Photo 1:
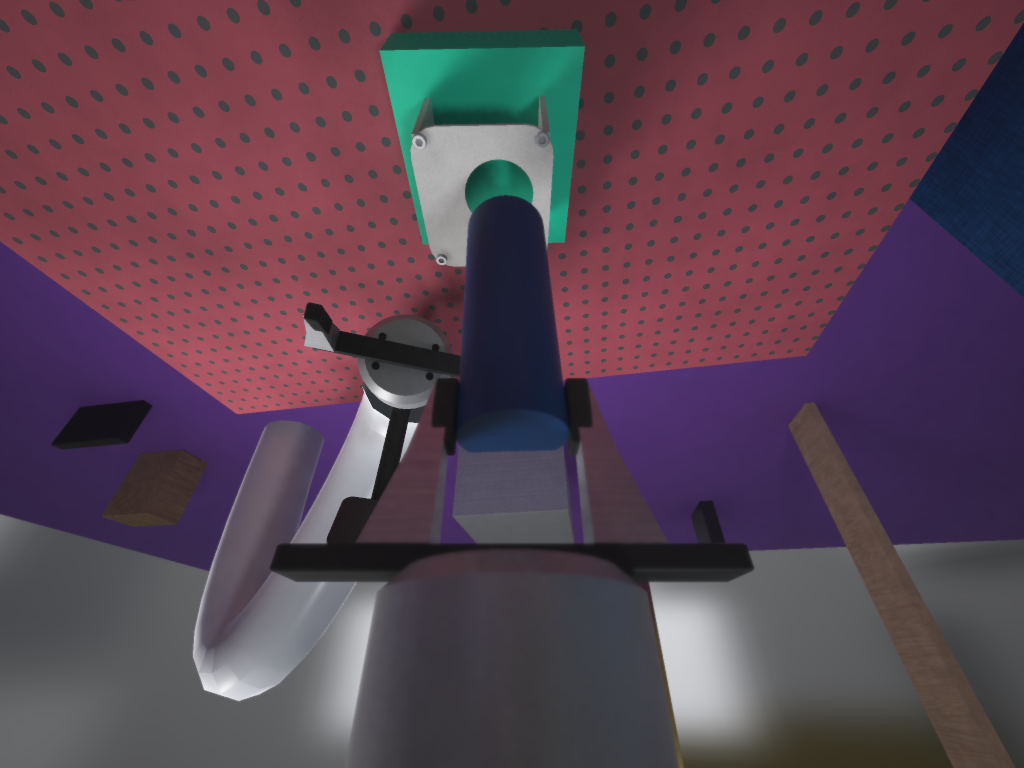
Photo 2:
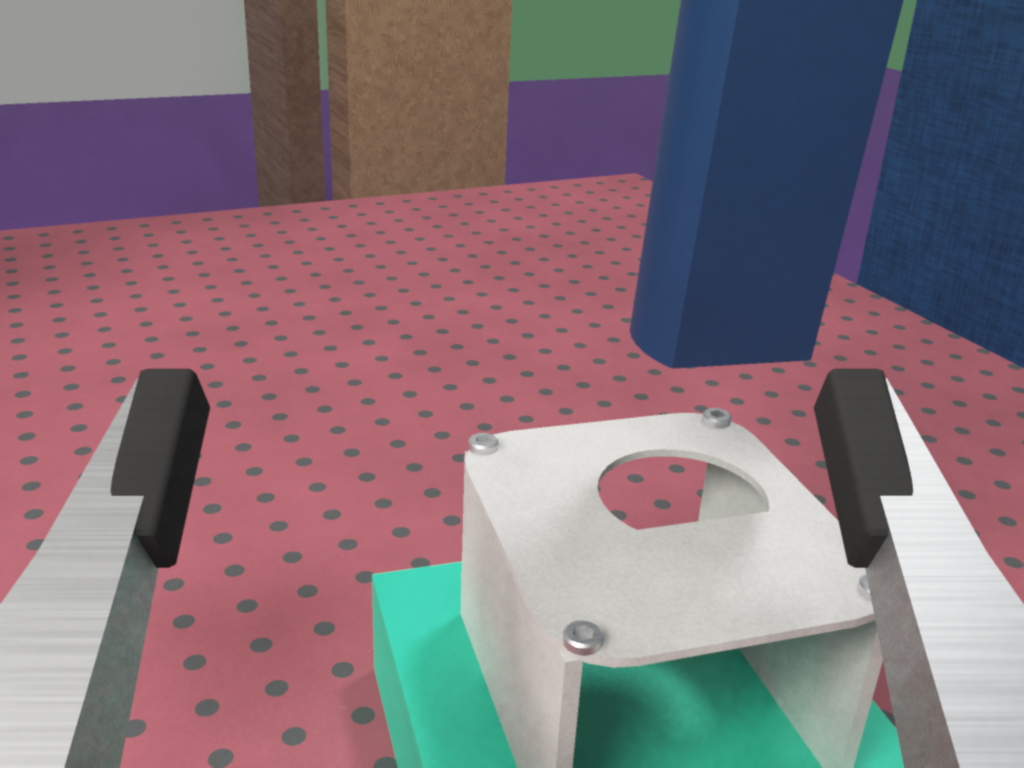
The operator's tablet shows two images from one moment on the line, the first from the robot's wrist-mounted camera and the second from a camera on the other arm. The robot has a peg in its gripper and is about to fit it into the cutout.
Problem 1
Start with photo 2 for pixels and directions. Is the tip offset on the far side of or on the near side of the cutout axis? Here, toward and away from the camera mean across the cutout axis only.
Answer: far side
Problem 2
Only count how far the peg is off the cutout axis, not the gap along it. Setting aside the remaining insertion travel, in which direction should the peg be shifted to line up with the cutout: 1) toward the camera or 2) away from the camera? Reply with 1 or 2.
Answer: 1
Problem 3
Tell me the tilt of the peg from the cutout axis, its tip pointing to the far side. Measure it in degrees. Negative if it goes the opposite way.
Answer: 1
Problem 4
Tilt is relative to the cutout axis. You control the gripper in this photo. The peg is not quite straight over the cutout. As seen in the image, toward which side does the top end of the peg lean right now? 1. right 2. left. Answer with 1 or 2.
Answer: 1
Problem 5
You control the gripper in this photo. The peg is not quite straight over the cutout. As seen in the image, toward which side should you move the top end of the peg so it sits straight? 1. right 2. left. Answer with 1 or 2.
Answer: 2
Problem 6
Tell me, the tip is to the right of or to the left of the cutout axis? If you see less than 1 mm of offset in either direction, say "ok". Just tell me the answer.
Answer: right
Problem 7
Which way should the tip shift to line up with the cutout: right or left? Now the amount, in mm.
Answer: left, 3 mm
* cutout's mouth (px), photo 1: (499, 195)
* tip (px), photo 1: (505, 231)
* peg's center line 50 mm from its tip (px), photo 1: (508, 313)
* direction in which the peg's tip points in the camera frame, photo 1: [-0.03, -0.83, 0.56]
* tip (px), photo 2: (719, 340)
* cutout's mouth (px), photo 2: (682, 493)
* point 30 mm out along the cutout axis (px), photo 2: (702, 357)
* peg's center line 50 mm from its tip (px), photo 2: (776, 64)
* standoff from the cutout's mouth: 33 mm
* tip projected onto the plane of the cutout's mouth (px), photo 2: (697, 488)
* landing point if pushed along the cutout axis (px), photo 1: (506, 193)
